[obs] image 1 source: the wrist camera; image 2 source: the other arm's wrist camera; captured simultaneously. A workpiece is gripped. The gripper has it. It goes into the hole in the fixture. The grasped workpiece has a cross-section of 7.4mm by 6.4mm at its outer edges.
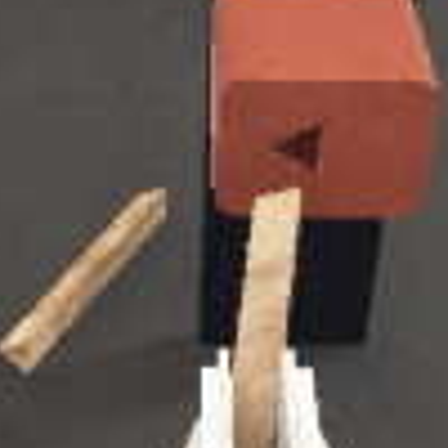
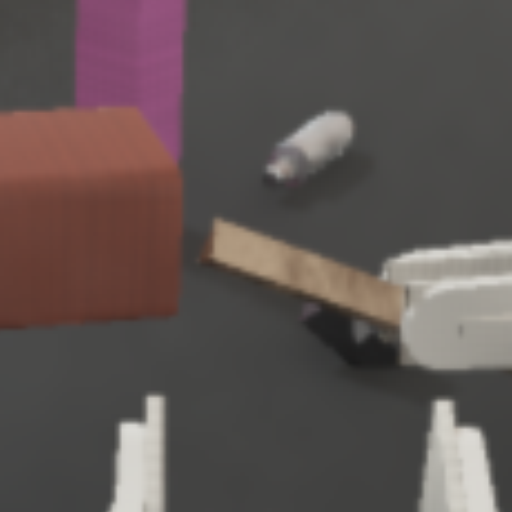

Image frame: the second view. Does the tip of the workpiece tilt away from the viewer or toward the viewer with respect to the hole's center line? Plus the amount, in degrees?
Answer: Toward, 1 deg
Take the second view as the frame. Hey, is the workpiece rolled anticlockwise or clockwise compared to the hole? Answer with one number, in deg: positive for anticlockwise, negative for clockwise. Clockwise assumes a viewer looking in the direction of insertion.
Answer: 2
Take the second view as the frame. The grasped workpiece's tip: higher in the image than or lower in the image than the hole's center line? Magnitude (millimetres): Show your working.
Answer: Tip at [208, 246], hole at [159, 215]
Gap along the axis ≈ 6.9 mm
Pushed straight in, it lands at [162, 249]
Its miss has a component of 34.7 px toward the bottom of the picture
Scale that way ≈ 6.92 px/mm
Offset = 34.7 / 6.92 = 5.0 mm
Final answer: Lower, 5.0 mm
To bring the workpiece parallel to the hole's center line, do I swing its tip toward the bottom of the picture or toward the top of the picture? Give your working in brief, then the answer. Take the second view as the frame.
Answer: Tip at [208, 246]
30 mm back along its center line: [389, 311]
If it were straight, that would be at [401, 233]
The difference has a component of 77.7 px toward the bottom of the picture
At about 6.68 px/mm, that's 77.7 / 6.68 = 11.6 mm
Its back end leans asin(11.6 / 30) = 23° that way, so its tip points toward the top of the picture
Final answer: Down
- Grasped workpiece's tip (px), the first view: [285, 201]
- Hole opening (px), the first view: [303, 149]
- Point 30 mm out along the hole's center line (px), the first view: [320, 277]
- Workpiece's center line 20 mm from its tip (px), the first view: [270, 322]
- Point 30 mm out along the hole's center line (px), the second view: [353, 202]
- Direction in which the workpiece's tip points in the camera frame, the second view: [-0.91, -0.29, -0.28]
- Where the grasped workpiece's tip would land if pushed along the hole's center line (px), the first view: [282, 174]
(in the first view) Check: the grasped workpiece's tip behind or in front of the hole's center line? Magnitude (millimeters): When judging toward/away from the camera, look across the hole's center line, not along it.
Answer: Behind, 3.7 mm
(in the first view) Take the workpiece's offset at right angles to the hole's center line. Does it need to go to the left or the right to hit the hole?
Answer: right
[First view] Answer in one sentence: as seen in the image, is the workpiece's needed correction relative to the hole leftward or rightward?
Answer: Its needed correction is rightward.
